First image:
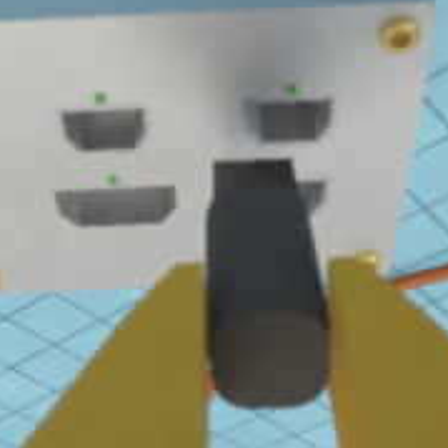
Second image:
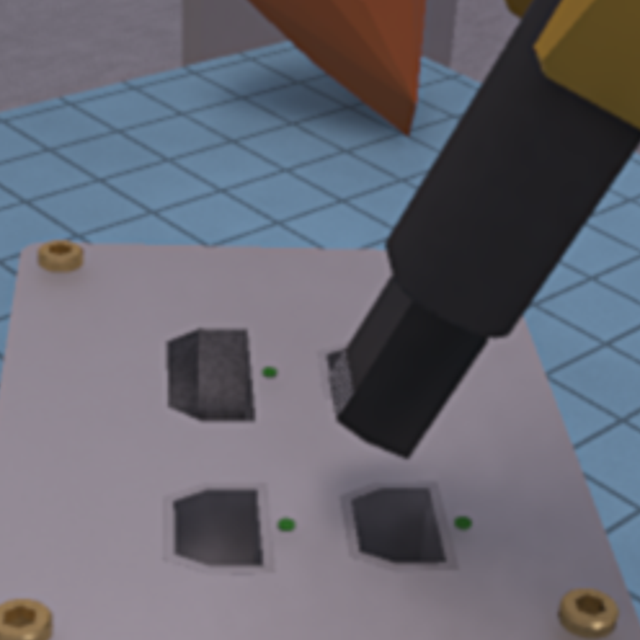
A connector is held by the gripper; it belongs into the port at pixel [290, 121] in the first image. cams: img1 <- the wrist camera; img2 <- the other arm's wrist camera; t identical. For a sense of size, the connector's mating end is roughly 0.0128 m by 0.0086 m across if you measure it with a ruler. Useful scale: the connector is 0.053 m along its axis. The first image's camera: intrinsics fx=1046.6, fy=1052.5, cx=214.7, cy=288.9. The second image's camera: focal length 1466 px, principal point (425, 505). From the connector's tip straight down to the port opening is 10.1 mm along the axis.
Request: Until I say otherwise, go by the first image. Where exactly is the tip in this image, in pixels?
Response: (252, 183)
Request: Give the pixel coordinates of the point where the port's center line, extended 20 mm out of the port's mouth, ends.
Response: (300, 215)
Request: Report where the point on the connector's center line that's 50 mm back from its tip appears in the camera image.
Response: (269, 348)
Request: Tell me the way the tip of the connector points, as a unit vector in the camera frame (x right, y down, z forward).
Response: [-0.01, -0.48, 0.88]
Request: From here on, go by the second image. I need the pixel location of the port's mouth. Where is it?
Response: (396, 525)
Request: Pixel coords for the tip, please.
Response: (365, 413)
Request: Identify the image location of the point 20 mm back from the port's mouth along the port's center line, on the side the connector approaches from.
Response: (413, 370)
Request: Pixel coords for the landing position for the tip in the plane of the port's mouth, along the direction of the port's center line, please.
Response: (359, 488)
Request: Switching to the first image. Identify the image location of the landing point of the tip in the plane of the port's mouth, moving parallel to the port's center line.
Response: (249, 138)
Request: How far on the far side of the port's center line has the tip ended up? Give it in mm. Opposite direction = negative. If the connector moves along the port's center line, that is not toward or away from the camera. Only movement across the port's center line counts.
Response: 3
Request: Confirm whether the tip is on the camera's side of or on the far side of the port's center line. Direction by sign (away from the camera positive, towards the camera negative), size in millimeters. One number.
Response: 3
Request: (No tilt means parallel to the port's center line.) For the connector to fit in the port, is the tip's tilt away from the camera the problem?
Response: Yes
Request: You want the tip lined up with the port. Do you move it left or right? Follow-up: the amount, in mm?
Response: Right, 7 mm
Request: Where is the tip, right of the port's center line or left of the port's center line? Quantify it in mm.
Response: Left, 7 mm
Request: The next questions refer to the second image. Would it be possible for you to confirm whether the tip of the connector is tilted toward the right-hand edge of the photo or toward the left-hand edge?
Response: It is tilted toward the left-hand edge.
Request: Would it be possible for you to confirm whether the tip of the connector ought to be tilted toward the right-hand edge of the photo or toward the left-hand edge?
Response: It ought to be tilted toward the right-hand edge.
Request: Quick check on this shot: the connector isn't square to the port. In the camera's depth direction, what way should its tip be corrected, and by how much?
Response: Away from the camera, 6°
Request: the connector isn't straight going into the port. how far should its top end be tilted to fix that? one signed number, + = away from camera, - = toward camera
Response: -6°
